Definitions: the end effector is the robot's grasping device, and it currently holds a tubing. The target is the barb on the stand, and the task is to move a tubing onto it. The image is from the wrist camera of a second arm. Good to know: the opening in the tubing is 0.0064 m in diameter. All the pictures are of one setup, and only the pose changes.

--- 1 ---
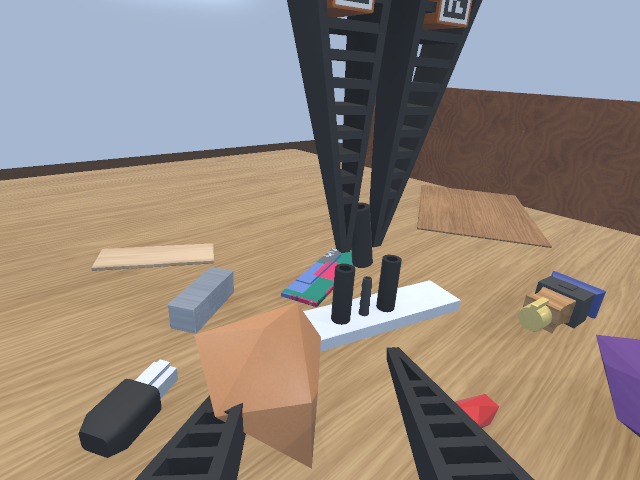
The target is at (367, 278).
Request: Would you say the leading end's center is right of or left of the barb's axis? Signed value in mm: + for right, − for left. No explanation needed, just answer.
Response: -3.6
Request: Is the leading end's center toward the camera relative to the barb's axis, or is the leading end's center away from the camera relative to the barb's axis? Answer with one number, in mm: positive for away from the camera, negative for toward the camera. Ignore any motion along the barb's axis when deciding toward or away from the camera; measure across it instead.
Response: -6.9
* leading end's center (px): (362, 263)

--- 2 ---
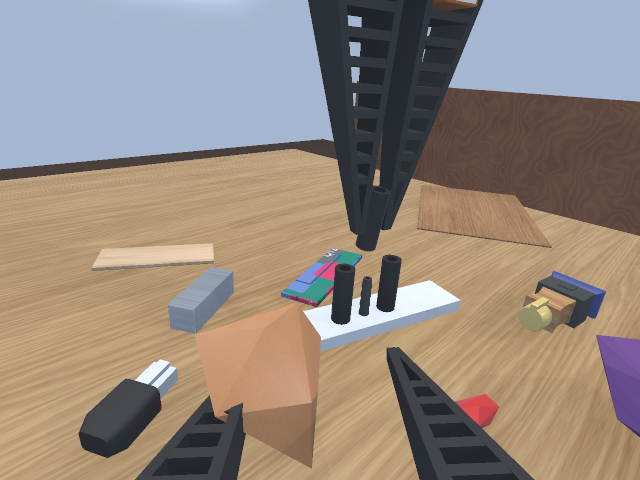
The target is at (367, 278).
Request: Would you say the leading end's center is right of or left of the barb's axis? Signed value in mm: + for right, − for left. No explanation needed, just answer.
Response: -3.1
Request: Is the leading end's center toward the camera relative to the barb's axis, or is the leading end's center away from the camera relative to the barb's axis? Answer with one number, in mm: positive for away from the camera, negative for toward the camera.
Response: -3.5
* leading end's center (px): (365, 246)

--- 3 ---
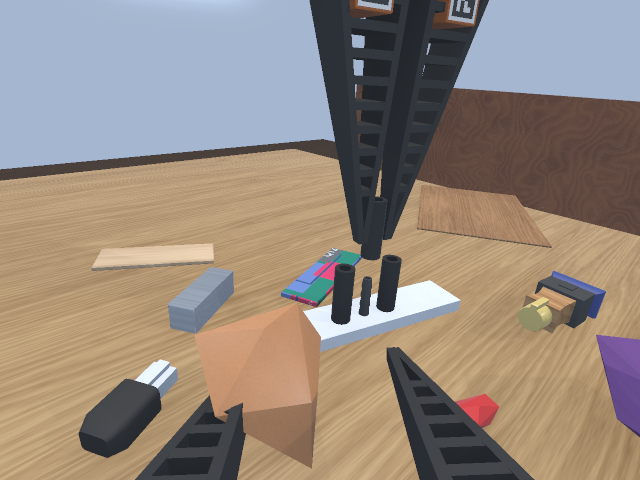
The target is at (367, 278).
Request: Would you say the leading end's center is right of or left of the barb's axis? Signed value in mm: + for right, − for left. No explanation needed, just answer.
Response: 0.0
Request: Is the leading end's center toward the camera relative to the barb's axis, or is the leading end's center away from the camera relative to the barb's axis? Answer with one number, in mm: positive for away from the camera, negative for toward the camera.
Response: 0.0
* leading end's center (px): (370, 256)

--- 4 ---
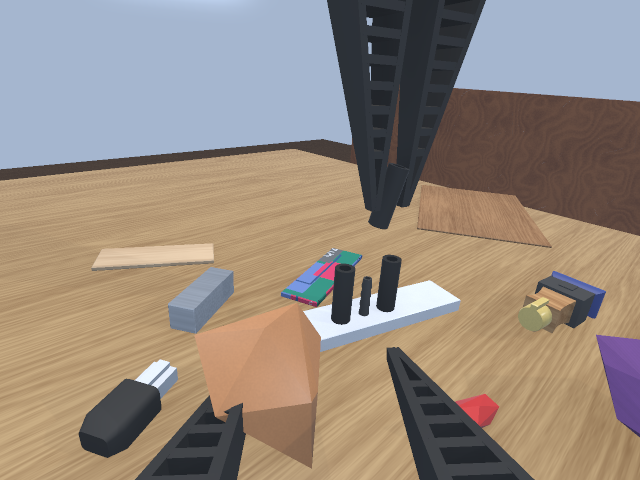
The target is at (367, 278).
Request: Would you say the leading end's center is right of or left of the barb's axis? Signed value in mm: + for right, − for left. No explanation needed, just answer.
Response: +2.0
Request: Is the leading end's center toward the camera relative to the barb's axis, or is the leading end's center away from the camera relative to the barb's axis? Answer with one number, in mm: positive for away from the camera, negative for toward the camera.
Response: -0.1
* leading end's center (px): (377, 225)

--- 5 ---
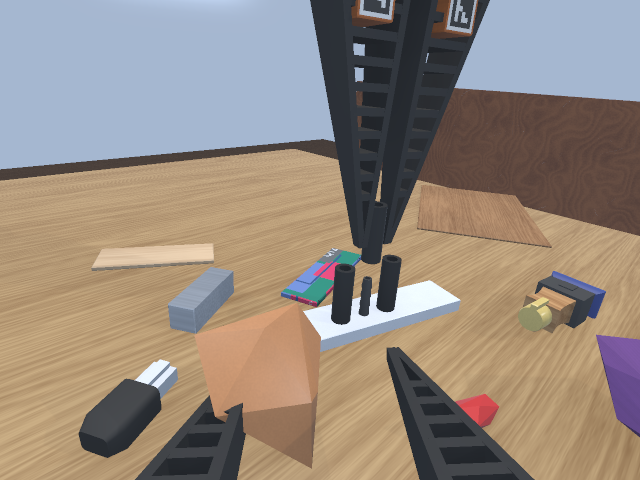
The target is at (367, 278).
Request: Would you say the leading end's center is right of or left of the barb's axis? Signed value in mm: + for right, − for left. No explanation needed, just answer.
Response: +0.5
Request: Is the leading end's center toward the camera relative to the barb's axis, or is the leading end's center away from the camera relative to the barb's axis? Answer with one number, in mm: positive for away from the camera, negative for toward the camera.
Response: +1.8
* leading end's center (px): (370, 260)
